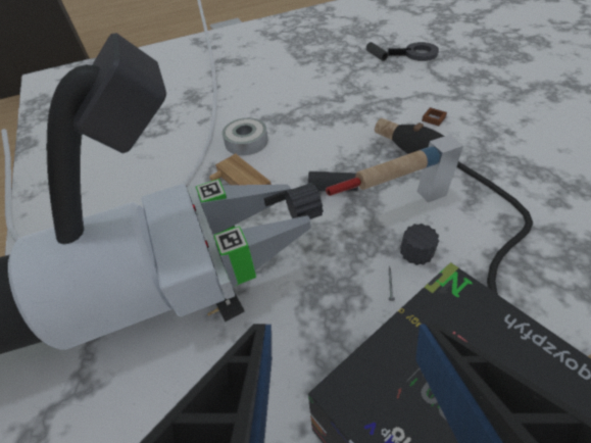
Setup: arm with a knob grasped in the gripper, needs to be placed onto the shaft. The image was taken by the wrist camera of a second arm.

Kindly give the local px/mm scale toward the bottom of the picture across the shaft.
1.4

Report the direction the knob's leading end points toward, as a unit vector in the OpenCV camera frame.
[0.93, -0.32, 0.19]

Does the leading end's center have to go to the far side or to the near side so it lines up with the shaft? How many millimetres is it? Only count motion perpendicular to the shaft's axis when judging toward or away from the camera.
Unclear from this view: probably between 1.0 mm to the near side and 9.0 mm to the far side. I'd look again from closer, or from another side.

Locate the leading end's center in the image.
(316, 199)

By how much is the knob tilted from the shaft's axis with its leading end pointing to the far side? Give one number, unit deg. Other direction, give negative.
-0.7

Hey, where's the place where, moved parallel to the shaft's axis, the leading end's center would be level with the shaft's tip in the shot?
(328, 195)

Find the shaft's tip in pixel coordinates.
(326, 192)

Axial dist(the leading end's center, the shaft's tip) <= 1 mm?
No

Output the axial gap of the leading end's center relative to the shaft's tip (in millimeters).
9.4 mm
